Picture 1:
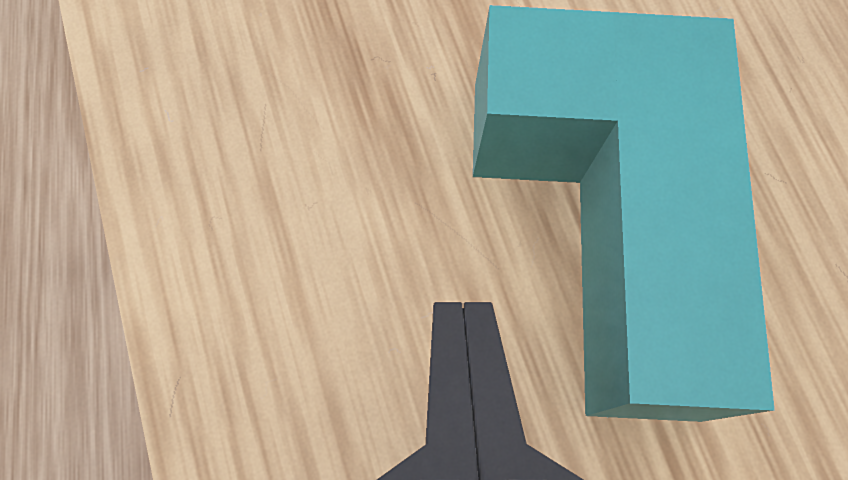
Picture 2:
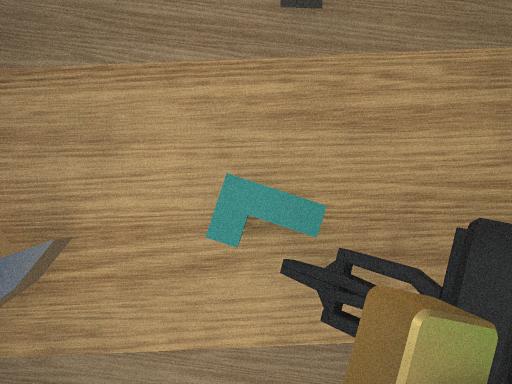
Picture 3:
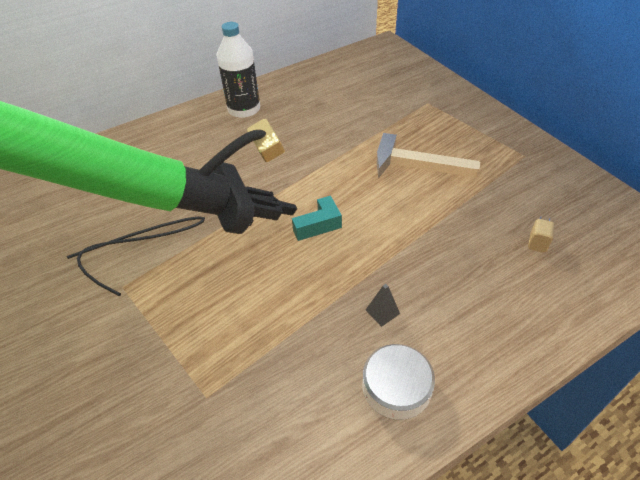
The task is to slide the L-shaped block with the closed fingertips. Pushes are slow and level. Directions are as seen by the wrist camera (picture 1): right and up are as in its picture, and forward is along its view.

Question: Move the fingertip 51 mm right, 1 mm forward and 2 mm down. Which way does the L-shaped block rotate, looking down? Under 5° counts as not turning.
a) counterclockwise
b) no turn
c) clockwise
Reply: a

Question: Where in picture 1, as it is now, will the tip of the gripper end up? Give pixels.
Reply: (740, 345)

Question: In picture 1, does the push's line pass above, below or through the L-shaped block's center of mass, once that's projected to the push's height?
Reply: Below it

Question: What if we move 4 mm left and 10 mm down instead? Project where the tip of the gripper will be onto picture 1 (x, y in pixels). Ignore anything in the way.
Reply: (436, 389)

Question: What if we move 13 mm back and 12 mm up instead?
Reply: (465, 269)

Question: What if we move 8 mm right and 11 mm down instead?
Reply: (502, 395)

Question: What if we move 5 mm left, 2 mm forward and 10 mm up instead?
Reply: (431, 277)
